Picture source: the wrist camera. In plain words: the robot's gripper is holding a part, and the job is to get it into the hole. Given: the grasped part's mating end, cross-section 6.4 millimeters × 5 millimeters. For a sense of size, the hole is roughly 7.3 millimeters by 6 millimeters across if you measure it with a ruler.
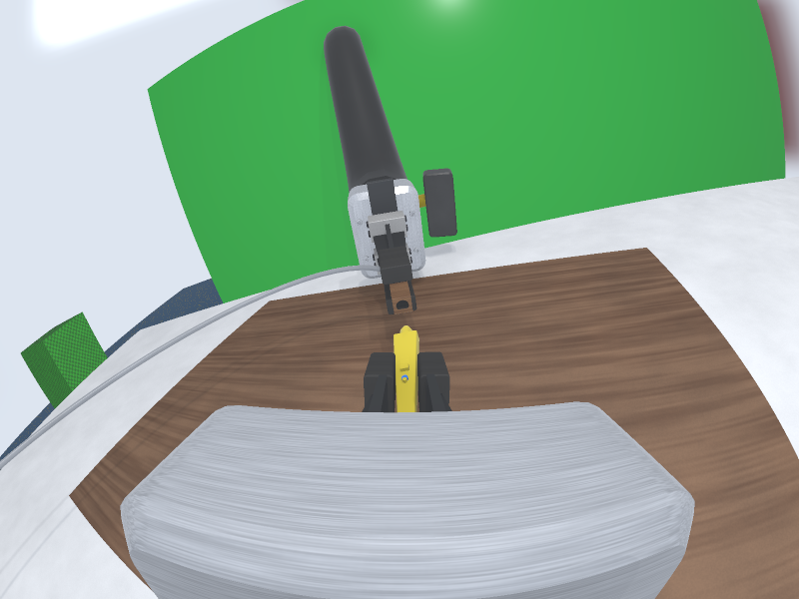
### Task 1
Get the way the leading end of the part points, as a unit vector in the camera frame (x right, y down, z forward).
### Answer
[0.01, -0.54, 0.84]
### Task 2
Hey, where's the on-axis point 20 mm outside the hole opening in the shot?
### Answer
(406, 326)
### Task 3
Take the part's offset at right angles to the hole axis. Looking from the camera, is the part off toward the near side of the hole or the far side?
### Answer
Far side
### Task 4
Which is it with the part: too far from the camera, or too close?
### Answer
Too far from the camera, 1.8 mm.
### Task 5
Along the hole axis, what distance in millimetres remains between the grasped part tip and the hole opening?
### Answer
18.7 mm
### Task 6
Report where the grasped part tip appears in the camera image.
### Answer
(406, 327)
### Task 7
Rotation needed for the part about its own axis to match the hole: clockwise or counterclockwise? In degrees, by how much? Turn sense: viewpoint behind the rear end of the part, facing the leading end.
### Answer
clockwise, 7 degrees
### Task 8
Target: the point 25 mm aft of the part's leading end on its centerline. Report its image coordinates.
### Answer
(406, 360)
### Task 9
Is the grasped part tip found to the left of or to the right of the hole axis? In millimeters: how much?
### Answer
left, 0.3 mm
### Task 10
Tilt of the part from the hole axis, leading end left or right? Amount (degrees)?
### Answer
right, 6 degrees
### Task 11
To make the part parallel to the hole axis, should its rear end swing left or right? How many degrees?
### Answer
right, 6 degrees
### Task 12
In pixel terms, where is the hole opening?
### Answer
(402, 305)
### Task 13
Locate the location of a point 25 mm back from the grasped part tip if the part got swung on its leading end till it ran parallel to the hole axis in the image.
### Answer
(412, 359)
